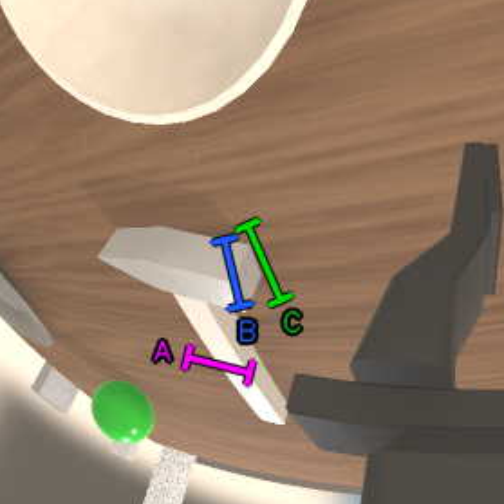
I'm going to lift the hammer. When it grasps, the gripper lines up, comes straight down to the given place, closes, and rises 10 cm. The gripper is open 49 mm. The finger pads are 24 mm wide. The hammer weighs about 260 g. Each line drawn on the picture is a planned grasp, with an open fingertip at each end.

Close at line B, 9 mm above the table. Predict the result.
It's held firmly, and lifts cleanly.
